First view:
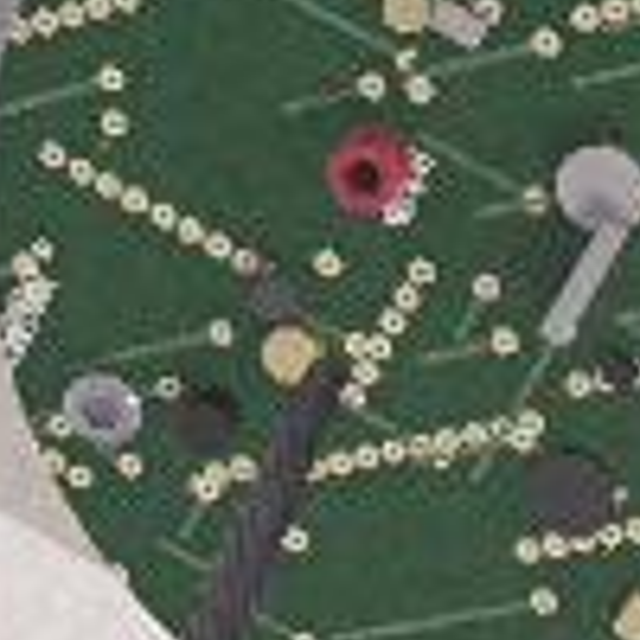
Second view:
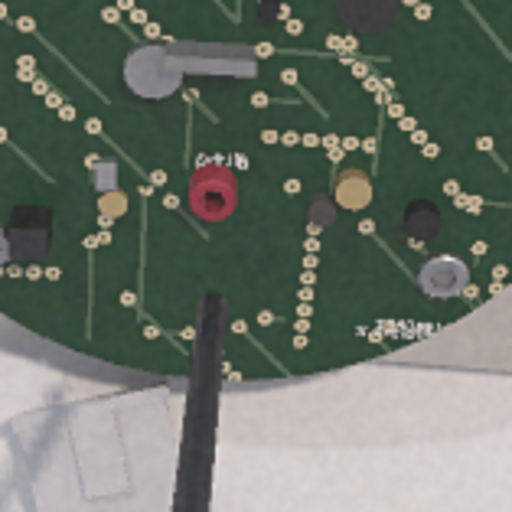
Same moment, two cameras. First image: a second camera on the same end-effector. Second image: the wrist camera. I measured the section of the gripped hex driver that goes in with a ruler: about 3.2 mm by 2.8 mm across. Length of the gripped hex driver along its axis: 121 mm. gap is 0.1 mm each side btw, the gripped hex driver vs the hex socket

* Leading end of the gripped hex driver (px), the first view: (325, 376)
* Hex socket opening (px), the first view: (362, 177)
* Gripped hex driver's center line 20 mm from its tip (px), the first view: (272, 501)
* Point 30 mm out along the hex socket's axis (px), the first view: (260, 320)
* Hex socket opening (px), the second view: (212, 202)
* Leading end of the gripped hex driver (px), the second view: (213, 303)
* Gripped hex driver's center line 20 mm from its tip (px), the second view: (202, 405)
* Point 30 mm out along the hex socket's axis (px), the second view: (210, 335)
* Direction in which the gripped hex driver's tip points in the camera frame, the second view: [0.11, -0.63, 0.77]
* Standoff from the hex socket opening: 32.6 mm
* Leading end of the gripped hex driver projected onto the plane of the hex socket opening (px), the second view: (215, 161)
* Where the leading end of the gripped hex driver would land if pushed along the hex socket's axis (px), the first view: (428, 214)

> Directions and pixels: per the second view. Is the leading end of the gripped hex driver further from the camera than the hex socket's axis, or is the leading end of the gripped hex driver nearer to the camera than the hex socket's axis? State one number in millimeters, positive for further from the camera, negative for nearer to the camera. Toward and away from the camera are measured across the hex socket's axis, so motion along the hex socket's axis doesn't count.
-5.7

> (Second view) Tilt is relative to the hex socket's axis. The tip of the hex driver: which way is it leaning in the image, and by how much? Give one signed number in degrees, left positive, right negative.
-2.4°

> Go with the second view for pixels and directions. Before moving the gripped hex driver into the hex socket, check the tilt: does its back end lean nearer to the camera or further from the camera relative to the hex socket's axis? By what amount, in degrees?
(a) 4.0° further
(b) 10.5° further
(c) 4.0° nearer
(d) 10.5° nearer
c

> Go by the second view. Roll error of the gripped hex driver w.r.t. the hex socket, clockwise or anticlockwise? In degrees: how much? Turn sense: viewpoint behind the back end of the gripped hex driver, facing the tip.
Hard to tell from this view: somewhere between 6.0° clockwise and 28.0° anticlockwise. A closer look or another angle would help.

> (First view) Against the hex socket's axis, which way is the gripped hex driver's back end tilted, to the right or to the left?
Right

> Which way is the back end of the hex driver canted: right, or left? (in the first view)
It's canted right.
